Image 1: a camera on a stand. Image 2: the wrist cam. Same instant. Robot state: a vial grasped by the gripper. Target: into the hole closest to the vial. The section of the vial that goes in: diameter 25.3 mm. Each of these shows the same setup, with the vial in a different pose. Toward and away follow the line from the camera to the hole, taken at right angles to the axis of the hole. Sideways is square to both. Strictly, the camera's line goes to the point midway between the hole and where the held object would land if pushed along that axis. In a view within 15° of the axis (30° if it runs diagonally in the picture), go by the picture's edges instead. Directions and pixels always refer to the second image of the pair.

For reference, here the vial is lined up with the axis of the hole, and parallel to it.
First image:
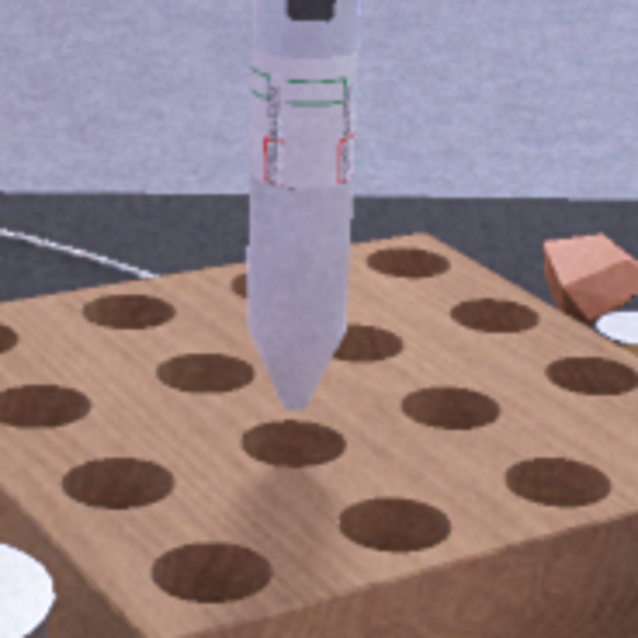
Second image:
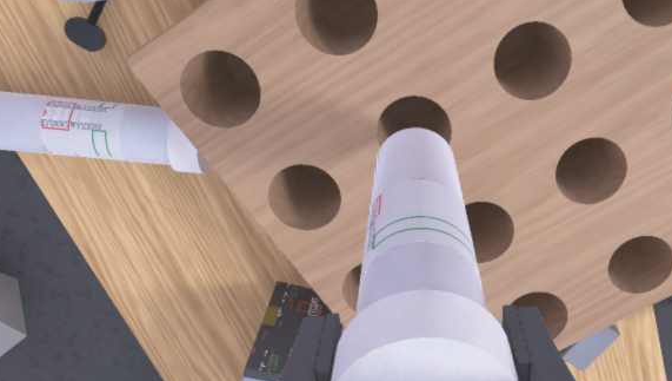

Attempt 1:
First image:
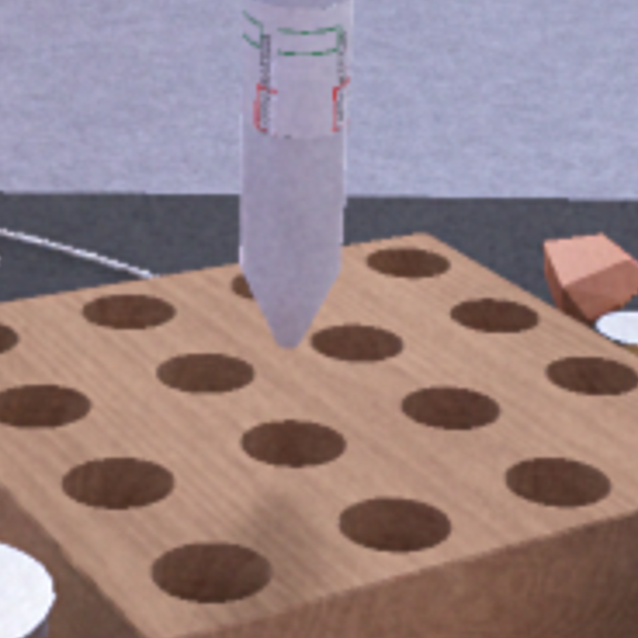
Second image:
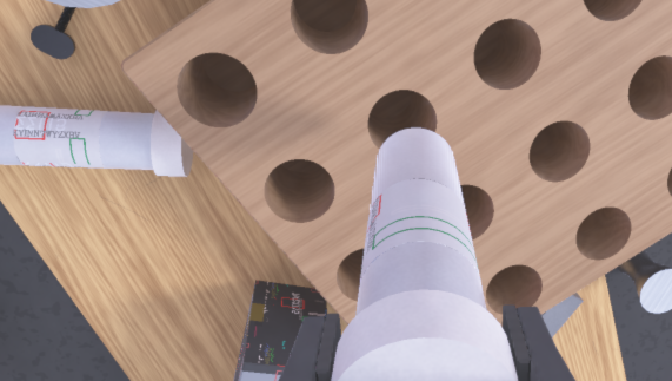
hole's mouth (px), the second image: (402, 124)
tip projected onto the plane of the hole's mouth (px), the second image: (402, 119)
